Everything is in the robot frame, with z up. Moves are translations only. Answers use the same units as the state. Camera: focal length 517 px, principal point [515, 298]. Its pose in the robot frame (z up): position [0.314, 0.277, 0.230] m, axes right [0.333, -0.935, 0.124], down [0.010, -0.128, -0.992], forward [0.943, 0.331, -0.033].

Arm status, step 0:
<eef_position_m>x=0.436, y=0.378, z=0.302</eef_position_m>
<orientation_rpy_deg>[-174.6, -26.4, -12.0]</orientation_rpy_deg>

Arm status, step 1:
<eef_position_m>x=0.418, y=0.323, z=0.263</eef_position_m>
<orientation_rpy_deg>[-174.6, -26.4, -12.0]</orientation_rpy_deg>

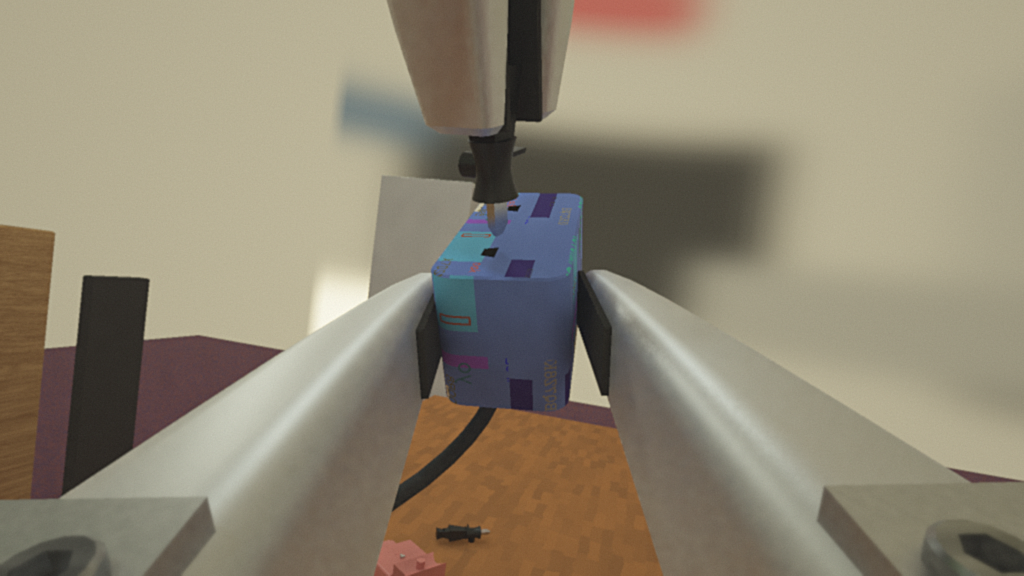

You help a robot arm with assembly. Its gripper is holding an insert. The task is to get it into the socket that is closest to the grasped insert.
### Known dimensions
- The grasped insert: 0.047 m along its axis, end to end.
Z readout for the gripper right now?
0.263 m
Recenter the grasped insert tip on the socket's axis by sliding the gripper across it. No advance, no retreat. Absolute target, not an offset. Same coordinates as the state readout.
x=0.414, y=0.323, z=0.261
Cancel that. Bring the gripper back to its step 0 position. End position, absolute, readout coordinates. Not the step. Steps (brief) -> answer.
Now at x=0.418, y=0.323, z=0.263
Move by x=0.018, y=0.055, z=0.039
x: 0.418 + 0.018 = 0.436
y: 0.323 + 0.055 = 0.378
z: 0.263 + 0.039 = 0.302
Final answer: x=0.436, y=0.378, z=0.302
